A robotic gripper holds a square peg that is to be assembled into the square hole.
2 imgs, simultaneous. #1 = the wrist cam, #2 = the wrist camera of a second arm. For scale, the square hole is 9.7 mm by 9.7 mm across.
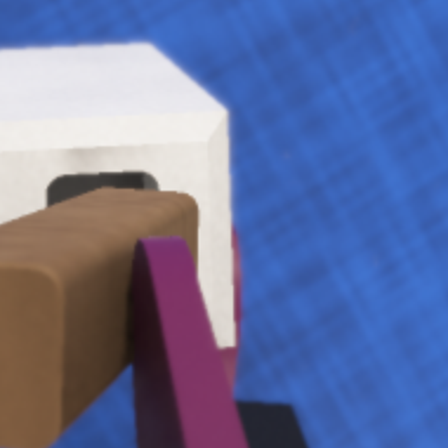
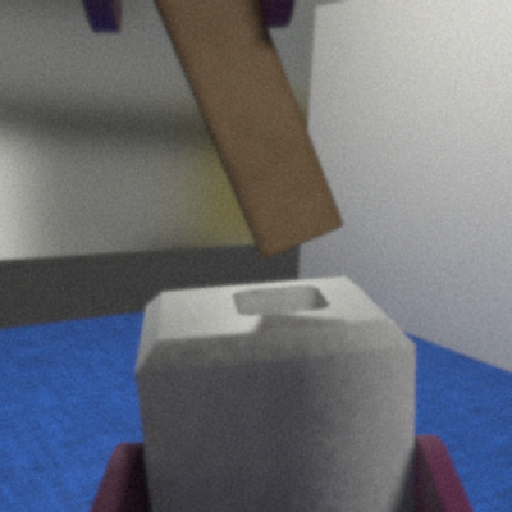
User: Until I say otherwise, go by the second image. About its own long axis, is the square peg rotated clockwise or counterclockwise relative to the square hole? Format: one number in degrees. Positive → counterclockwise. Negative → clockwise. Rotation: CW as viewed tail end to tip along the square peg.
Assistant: -3
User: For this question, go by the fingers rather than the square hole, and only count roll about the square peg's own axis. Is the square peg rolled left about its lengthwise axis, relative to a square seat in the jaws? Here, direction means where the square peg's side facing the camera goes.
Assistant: Yes
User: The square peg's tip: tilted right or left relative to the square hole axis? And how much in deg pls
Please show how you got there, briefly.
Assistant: Tip at (300, 239)
20 mm back along its center line: (225, 53)
If it were straight, that would be at (292, 35)
The difference has a component of 68.2 px left
At about 10.19 px/mm, that's 68.2 / 10.19 = 6.7 mm
Its tail end leans asin(6.7 / 20) = 20° that way, so its tip points right
Final answer: Right, 20°
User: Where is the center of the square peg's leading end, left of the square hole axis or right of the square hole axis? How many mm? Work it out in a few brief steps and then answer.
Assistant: Tip at (300, 239), square hole at (279, 299)
Gap along the axis ≈ 6.4 mm
Pushed straight in, it lands at (302, 297)
Its miss has a component of 23.1 px right
Scale that way ≈ 9.23 px/mm
Offset = 23.1 / 9.23 = 2.5 mm
Final answer: Right, 2.5 mm
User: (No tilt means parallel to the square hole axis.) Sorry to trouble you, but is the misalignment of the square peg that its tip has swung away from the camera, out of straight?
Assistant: No
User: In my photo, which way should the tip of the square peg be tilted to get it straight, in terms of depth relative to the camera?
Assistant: Away from the camera
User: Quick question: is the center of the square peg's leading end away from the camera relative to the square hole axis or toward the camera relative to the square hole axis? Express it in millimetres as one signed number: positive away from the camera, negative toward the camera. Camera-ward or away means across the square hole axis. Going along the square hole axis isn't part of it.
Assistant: 0.5
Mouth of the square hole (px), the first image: (104, 229)
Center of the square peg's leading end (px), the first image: (142, 246)
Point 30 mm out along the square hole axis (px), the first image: (143, 355)
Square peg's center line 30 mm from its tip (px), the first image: (25, 320)
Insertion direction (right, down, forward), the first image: [-0.06, -0.06, 1.00]
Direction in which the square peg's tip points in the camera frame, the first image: [0.27, 0.06, 0.96]
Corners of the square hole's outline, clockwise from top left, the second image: (231, 291), (314, 284), (333, 308), (238, 317)
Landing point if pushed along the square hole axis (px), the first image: (133, 226)
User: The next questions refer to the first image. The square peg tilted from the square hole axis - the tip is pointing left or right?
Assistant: Right
